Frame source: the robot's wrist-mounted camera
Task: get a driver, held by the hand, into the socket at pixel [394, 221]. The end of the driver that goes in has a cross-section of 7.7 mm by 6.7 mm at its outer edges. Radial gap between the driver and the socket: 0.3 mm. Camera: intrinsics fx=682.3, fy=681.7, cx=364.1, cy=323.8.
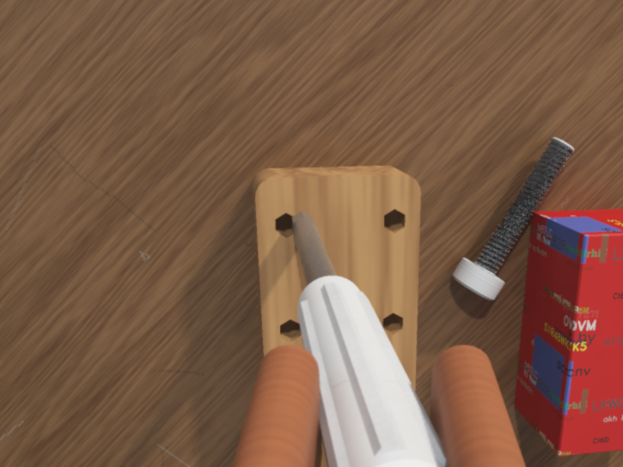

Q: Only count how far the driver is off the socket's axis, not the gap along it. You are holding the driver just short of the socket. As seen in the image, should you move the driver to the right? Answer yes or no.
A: Yes
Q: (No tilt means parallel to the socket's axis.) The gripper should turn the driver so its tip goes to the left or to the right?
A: So the tip goes to the left.
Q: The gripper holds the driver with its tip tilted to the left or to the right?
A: The tip is tilted to the right.
